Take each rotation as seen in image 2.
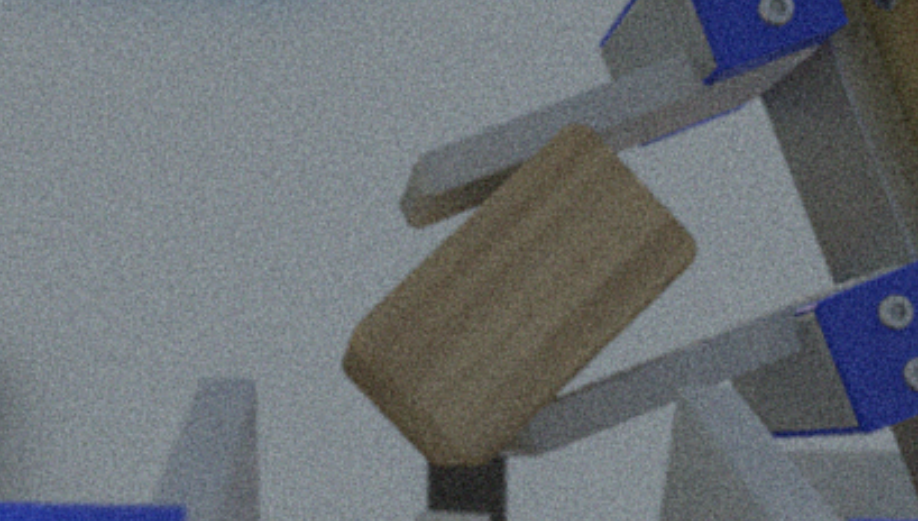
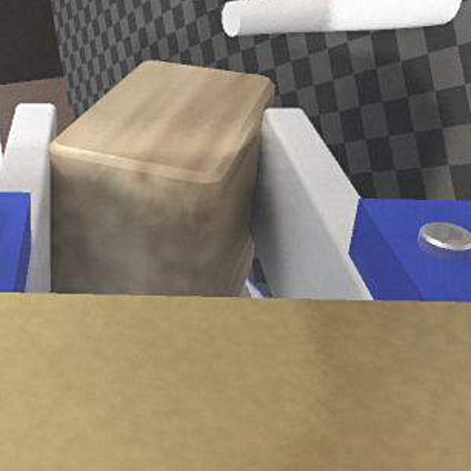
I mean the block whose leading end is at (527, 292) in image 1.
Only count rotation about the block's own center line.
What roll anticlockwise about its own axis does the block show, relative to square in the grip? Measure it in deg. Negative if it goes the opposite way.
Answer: -22

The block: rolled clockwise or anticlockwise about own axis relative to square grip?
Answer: clockwise
